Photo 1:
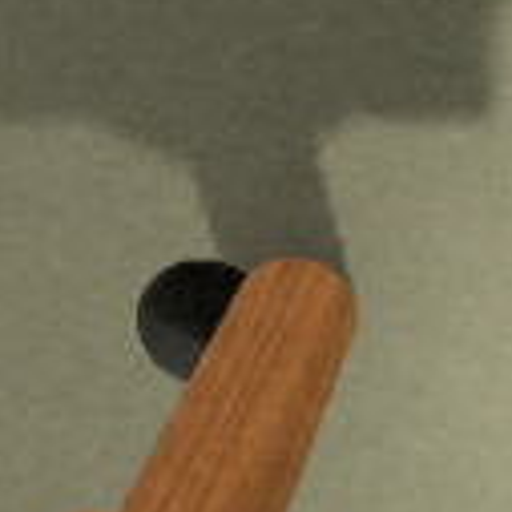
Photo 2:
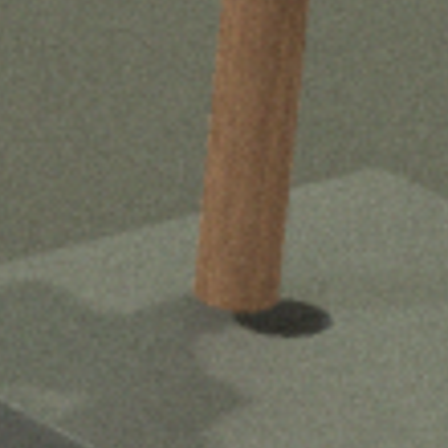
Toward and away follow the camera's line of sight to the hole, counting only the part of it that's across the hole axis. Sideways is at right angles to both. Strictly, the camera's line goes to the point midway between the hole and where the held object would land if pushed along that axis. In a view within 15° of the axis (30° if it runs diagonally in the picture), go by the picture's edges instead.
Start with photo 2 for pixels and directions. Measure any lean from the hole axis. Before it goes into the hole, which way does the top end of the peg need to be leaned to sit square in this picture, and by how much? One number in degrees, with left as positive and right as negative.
2°
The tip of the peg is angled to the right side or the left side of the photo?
It is angled to the left side.
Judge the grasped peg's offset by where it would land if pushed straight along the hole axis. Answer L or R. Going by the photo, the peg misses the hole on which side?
L
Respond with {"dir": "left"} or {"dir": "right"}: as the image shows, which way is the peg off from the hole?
{"dir": "left"}
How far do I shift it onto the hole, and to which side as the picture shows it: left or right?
6 mm to the right
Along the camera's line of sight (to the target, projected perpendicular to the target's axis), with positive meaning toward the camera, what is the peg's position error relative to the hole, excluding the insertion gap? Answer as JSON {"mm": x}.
{"mm": -5}
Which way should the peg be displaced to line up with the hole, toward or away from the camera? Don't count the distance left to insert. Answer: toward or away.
toward
